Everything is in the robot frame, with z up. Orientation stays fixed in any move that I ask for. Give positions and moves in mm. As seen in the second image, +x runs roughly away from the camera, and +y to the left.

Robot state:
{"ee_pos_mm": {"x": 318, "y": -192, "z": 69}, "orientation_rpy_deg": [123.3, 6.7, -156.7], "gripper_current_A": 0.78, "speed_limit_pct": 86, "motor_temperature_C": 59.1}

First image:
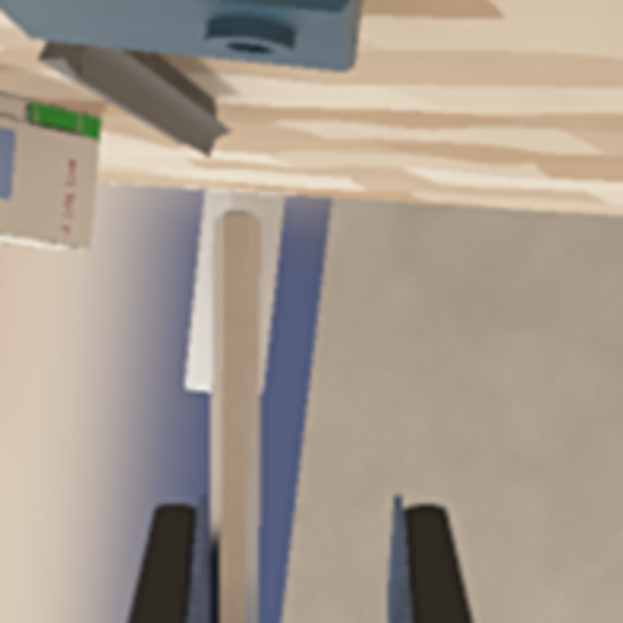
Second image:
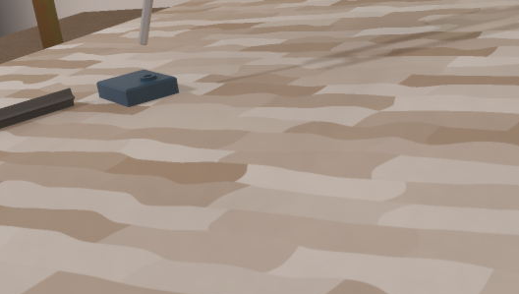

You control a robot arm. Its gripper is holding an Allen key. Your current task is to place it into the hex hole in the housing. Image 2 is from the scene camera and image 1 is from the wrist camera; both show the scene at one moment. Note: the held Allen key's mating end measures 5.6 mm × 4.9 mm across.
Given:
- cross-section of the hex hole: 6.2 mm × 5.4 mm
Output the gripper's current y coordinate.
-192 mm
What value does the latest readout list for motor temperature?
59.1 C
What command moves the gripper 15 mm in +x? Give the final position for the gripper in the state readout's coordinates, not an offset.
{"x": 333, "y": -192, "z": 69}
